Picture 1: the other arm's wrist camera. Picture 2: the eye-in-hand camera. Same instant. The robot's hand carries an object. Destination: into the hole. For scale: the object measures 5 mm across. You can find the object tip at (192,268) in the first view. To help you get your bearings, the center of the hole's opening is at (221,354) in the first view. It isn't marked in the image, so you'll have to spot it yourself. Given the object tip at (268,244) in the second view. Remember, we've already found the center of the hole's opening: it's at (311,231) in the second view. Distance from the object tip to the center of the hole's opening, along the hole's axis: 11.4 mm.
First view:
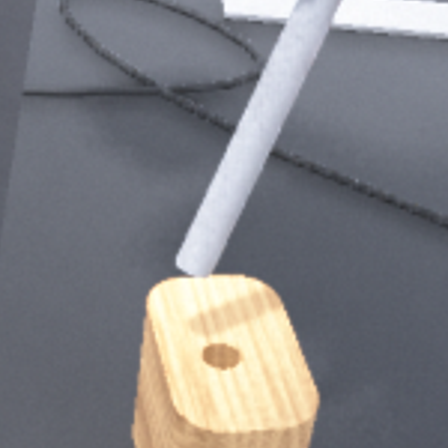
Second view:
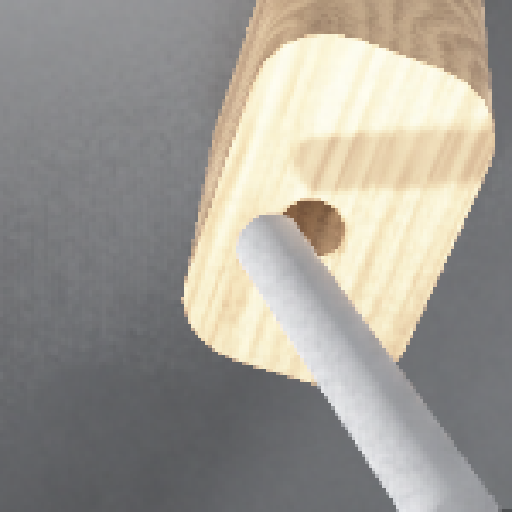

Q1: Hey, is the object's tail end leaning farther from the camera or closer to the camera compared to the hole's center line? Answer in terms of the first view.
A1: farther

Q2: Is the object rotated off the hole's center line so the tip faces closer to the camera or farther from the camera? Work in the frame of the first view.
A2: closer

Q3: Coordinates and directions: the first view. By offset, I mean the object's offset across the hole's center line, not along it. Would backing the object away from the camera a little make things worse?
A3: Yes

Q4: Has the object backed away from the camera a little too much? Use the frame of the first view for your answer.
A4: Yes

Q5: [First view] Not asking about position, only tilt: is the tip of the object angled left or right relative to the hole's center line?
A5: left

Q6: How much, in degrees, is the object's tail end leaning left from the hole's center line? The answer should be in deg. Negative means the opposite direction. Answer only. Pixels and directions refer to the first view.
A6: -16

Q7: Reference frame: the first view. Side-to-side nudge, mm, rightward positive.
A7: 5.5 mm

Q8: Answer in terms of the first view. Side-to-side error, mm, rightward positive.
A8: -5.5 mm
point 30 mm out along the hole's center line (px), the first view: (251,168)
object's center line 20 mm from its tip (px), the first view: (256,134)
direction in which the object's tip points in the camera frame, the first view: [-0.40, 0.85, 0.34]
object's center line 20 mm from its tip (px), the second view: (365,387)
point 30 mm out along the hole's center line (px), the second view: (291,463)
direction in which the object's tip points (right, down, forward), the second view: [-0.39, -0.59, 0.70]
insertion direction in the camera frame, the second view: [-0.02, -0.67, 0.75]
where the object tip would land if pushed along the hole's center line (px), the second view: (278,167)
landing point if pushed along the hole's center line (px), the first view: (183,334)

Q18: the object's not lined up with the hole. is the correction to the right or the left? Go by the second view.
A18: to the right

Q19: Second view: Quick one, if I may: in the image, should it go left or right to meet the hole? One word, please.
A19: right
